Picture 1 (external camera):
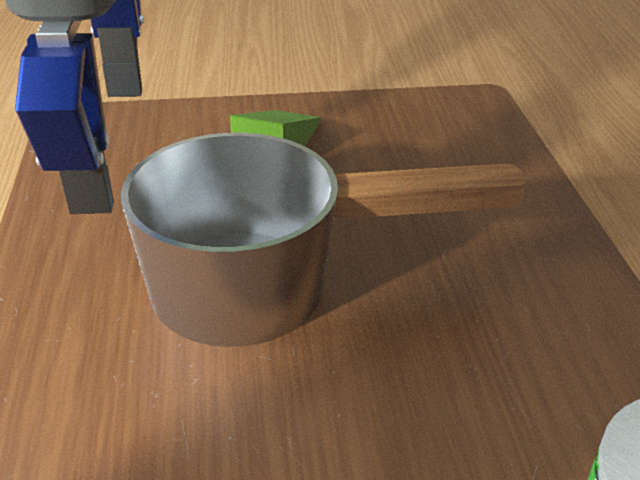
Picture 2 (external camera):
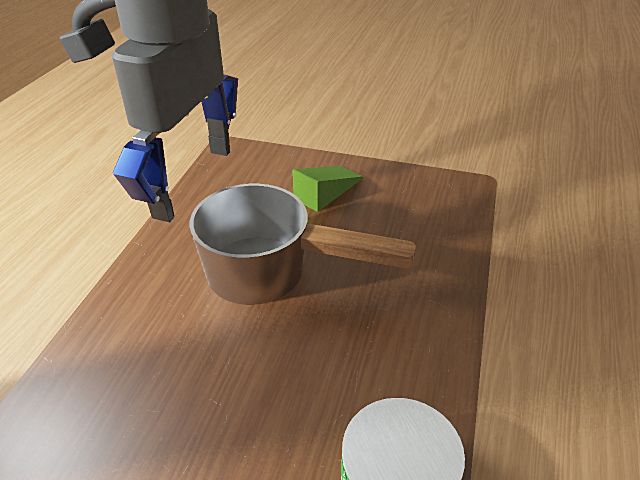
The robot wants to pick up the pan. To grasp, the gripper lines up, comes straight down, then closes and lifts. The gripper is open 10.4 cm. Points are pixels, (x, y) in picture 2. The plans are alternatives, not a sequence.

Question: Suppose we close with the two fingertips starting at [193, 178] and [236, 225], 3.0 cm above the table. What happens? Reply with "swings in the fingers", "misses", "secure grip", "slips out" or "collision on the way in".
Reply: secure grip

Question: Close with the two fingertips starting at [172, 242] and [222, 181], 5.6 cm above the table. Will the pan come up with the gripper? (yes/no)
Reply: no

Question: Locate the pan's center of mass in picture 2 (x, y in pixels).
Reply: [258, 250]

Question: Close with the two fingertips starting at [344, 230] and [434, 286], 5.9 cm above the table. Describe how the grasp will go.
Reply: A finger hits the pan on the way in.

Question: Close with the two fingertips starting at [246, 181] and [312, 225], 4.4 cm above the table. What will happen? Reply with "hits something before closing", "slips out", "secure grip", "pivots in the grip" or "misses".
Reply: hits something before closing

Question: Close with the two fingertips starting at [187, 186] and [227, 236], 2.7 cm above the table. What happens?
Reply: It's held firmly, and lifts cleanly.

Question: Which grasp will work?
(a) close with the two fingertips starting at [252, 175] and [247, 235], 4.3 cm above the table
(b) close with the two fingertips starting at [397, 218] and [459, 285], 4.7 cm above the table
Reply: (a)
